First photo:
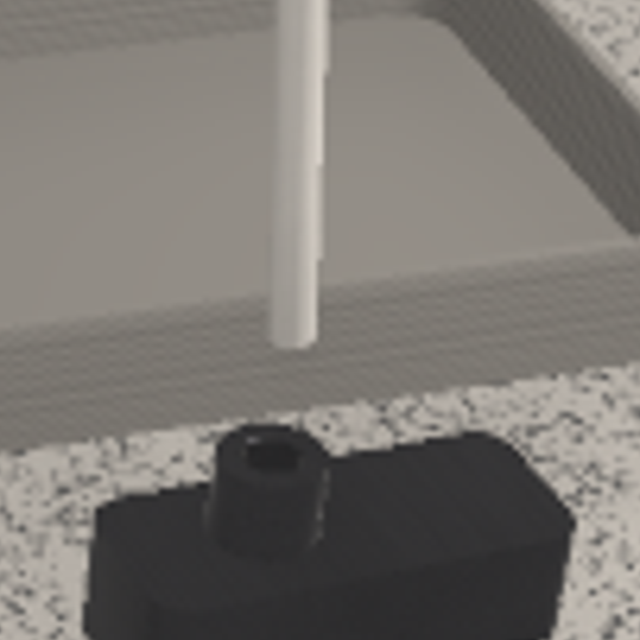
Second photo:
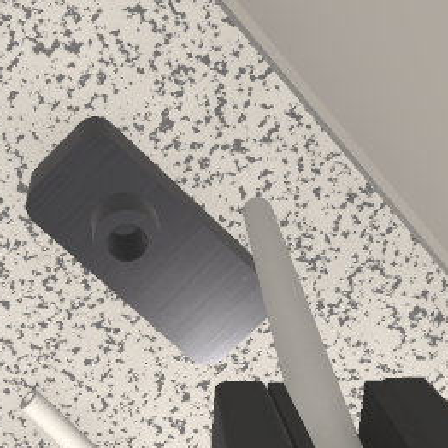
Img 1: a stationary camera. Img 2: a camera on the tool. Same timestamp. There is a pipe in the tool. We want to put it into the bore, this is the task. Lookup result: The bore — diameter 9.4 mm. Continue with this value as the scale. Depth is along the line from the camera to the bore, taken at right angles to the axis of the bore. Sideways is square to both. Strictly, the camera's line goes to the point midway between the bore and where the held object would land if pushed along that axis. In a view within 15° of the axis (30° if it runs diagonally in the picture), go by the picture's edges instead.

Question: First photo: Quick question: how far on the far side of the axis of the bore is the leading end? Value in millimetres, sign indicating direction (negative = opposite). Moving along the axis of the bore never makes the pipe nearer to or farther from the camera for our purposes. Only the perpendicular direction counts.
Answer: +33.2
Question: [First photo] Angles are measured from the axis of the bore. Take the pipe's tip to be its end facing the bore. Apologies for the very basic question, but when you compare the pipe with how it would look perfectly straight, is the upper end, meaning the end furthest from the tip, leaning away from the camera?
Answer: No
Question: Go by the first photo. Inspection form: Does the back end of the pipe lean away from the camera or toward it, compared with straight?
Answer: The back end leans 6° toward the camera.
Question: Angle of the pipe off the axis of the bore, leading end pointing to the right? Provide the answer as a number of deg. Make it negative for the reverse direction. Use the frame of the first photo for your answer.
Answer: +5
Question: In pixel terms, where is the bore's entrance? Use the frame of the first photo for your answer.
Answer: (272, 454)
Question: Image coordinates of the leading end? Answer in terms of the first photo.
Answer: (292, 334)
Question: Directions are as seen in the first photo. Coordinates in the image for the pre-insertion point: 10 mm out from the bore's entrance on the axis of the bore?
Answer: (280, 399)
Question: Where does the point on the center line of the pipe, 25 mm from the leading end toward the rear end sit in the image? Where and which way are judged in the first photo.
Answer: (295, 205)
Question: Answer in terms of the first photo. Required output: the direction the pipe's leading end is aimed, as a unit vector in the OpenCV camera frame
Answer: [0.07, 0.72, 0.69]
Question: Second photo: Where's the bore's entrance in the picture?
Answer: (127, 243)
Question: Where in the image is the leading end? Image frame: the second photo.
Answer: (257, 211)
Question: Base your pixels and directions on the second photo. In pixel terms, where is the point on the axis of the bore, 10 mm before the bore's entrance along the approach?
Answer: (129, 258)
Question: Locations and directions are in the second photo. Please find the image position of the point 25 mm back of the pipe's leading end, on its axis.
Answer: (267, 243)
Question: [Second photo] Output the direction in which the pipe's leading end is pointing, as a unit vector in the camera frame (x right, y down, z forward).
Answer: [0.09, -0.22, 0.97]
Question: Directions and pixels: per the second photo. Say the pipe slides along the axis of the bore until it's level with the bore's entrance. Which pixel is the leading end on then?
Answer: (256, 210)
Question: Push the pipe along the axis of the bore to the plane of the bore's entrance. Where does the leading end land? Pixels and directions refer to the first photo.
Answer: (291, 338)
